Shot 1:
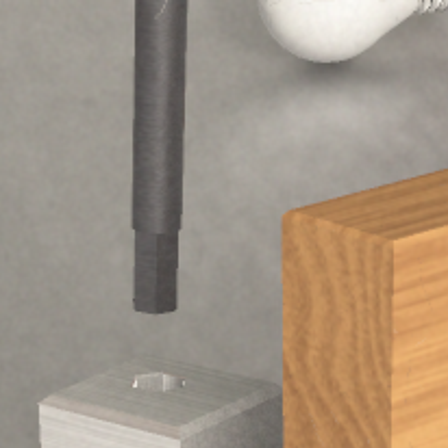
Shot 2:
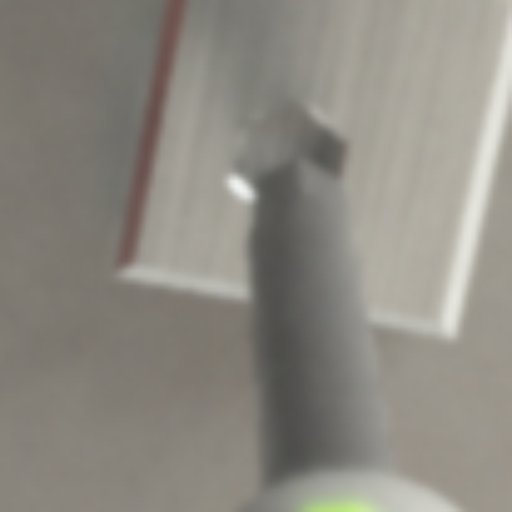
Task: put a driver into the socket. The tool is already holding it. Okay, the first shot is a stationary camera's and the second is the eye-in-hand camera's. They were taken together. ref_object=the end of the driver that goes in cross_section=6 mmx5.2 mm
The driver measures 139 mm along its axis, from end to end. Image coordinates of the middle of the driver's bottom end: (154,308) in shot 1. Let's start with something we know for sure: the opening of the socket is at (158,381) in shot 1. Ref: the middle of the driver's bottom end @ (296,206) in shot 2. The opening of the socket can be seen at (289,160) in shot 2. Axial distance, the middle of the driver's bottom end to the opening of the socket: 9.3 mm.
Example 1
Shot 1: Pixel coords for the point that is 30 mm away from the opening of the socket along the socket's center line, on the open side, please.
(150,137)

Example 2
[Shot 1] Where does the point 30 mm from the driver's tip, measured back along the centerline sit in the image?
(160,56)

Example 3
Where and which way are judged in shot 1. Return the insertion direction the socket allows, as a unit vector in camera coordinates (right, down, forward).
[0.03, 0.87, 0.49]

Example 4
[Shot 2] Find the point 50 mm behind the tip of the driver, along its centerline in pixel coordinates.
(324,452)

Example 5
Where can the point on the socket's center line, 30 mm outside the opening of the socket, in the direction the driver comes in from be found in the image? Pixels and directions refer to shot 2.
(318,310)

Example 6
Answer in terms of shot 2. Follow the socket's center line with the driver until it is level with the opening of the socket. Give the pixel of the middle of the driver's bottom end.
(288,164)

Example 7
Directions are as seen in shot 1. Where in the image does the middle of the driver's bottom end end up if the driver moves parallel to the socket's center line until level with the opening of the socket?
(157,381)

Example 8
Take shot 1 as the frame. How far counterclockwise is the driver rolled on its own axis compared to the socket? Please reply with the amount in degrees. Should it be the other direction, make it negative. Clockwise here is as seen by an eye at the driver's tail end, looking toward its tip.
11

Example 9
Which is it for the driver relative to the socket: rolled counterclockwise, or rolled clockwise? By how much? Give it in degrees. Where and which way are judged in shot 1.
counterclockwise, 11°
